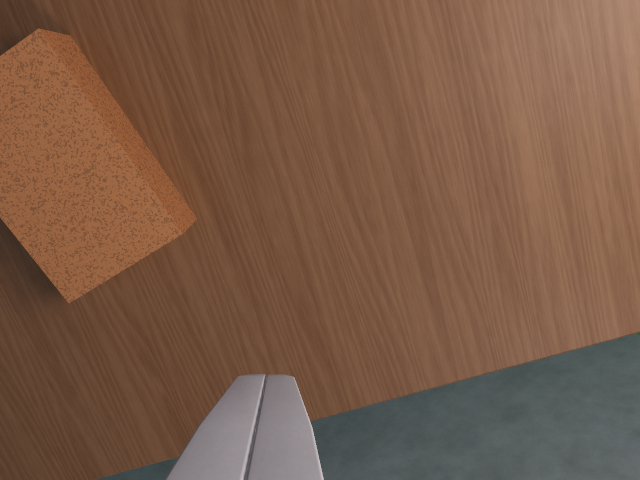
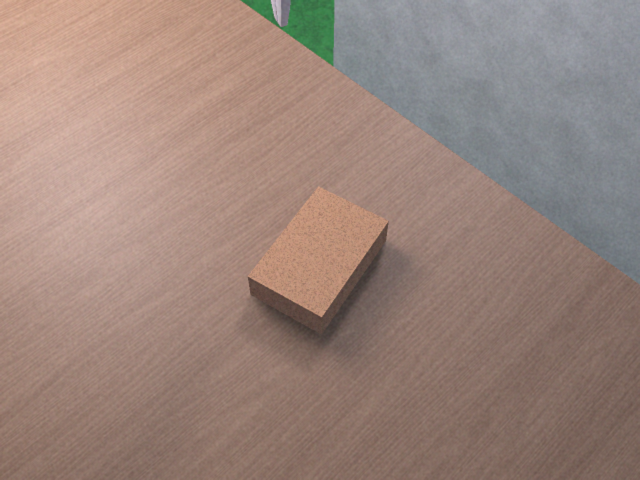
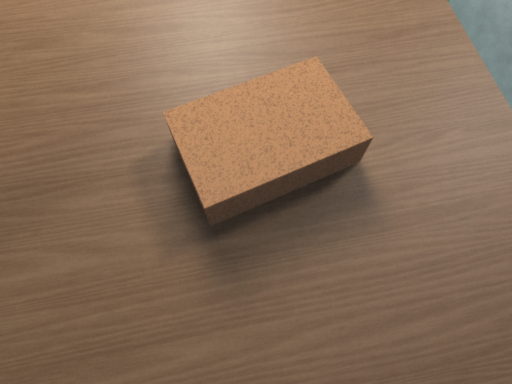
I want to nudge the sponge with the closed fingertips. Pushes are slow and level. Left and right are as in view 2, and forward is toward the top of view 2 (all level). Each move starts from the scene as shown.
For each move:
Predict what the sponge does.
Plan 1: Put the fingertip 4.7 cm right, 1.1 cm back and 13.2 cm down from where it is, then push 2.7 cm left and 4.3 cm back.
It slides, and turns counterclockwise by about 10° (seen from above).
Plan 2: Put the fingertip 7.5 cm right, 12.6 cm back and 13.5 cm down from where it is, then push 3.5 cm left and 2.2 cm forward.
It slides along with almost no turn.
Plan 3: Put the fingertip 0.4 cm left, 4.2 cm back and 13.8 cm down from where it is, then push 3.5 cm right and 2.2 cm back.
It slides, and turns clockwise by about 20° (seen from above).
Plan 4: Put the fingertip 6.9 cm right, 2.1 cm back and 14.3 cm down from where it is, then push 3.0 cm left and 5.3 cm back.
It slides along with almost no turn.
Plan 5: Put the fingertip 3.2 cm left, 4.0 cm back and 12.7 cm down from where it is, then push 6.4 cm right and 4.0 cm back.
It slides, and turns clockwise by about 25° (seen from above).
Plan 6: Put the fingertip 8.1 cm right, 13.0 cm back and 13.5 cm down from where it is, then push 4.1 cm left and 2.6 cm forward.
It slides along with almost no turn.
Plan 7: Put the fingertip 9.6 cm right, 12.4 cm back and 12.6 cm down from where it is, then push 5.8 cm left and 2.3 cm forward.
It slides along with almost no turn.
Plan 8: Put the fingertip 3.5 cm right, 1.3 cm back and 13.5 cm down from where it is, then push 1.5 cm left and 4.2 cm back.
It slides, and turns counterclockwise by about 5° (seen from above).
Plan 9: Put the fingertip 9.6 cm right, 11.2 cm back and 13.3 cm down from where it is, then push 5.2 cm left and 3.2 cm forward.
It slides, and turns counterclockwise by about 25° (seen from above).
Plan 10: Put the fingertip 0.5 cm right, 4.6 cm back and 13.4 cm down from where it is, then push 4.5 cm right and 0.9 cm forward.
It slides, and turns clockwise by about 20° (seen from above).
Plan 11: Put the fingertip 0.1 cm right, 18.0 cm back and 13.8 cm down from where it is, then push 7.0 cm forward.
It slides, and turns clockwise by about 20° (seen from above).
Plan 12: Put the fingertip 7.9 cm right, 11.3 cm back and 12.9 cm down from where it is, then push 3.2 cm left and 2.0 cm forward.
It slides, and turns counterclockwise by about 15° (seen from above).
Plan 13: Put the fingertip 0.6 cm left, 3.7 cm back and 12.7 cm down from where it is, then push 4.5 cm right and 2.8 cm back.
It slides, and turns clockwise by about 25° (seen from above).
